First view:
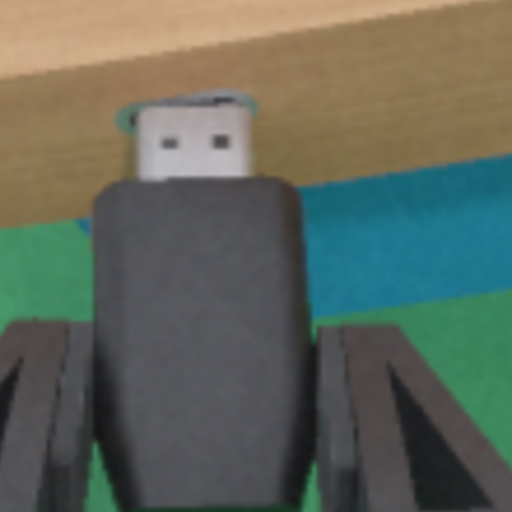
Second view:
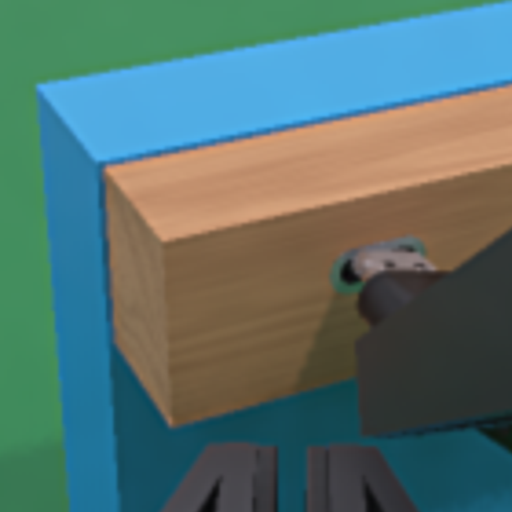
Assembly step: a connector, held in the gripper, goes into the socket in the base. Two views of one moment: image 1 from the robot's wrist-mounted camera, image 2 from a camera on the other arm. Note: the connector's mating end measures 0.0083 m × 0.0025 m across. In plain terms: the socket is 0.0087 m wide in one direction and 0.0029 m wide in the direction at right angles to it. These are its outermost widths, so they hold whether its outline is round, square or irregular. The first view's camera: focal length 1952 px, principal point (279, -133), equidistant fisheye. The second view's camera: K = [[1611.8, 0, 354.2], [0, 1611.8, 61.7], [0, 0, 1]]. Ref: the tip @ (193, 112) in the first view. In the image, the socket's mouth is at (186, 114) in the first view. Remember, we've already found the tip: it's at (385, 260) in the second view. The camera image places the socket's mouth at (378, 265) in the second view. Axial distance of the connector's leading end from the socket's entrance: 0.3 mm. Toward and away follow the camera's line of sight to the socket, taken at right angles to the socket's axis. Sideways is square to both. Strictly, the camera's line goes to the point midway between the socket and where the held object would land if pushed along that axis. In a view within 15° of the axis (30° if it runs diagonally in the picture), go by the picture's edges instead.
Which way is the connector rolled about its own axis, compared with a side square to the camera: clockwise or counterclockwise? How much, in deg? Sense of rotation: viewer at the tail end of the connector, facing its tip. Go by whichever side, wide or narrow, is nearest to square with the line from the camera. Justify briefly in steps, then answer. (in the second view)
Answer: Across its tip, its midline runs from (382, 271) to (389, 249)
Square to the camera, that would run from (377, 269) to (394, 251)
So it's rolled about 34° counterclockwise
Answer: Counterclockwise, 34 deg

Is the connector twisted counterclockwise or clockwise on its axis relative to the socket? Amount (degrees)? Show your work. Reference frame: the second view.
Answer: Across its tip, its midline runs from (382, 271) to (389, 249)
Matched to the socket, that would run from (385, 271) to (386, 250)
So it's rolled about 16° clockwise
Answer: Clockwise, 16 deg

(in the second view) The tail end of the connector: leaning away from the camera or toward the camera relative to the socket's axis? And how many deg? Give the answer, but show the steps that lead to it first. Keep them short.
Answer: If it were straight, the connector would be seen about 40° from end-on
It's seen about 42° from end-on
Its tail end leans 42 - 40 = 2° away from the camera, so its tip points toward the camera
Answer: Away, 2 deg
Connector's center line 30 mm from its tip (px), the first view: (209, 497)
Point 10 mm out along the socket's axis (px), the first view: (185, 232)
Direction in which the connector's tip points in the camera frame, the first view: [-0.06, -0.78, 0.63]
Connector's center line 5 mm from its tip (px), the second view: (410, 284)
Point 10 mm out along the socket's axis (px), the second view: (425, 311)
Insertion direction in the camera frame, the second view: [-0.44, -0.34, 0.83]
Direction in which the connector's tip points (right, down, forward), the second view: [-0.47, -0.36, 0.81]
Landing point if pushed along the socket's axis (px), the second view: (384, 259)
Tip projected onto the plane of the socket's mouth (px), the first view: (193, 109)
